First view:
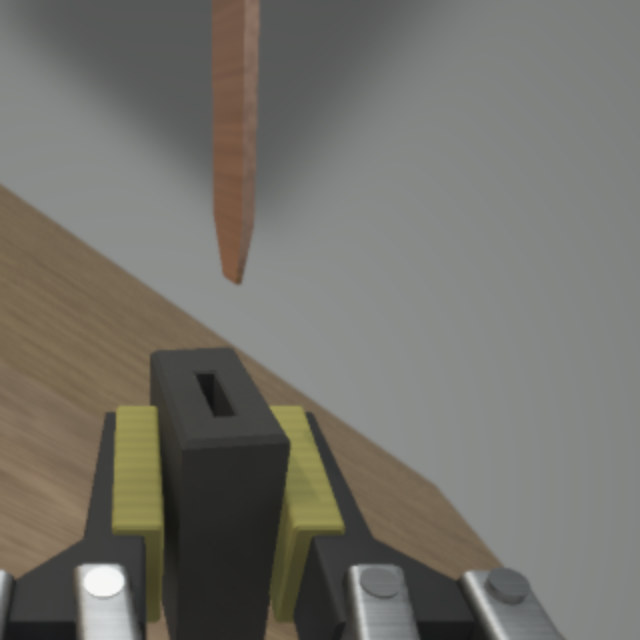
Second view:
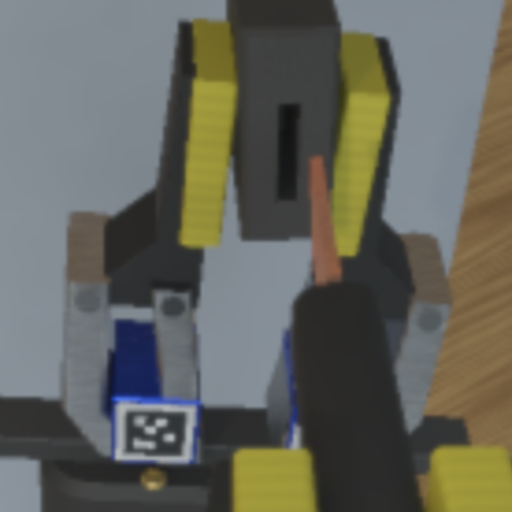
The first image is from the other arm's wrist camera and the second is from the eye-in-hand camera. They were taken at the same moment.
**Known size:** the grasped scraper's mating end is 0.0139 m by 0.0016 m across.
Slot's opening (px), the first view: (214, 392)
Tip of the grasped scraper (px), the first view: (232, 280)
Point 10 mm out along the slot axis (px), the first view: (218, 327)
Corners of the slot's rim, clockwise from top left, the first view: (195, 372), (214, 371), (237, 414), (215, 416)
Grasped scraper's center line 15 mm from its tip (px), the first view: (232, 162)
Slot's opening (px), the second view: (288, 155)
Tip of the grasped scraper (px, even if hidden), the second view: (313, 184)
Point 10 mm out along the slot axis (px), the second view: (294, 185)
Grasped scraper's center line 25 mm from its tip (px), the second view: (324, 259)
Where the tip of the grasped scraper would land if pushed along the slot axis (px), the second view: (303, 136)
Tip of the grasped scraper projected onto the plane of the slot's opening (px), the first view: (225, 383)
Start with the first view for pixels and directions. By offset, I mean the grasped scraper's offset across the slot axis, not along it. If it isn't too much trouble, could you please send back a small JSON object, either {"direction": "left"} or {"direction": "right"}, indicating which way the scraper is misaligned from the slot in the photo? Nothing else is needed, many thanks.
{"direction": "right"}
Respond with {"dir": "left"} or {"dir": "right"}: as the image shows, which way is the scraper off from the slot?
{"dir": "right"}
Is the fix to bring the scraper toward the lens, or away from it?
Toward the lens, 3.4 mm.
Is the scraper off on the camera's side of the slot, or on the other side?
the other side
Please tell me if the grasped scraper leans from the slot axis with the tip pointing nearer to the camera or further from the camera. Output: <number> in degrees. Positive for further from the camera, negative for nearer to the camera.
-4
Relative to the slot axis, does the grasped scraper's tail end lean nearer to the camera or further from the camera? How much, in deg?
4° further
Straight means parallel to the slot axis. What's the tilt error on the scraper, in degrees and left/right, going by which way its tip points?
4° right
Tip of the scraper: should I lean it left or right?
Left.
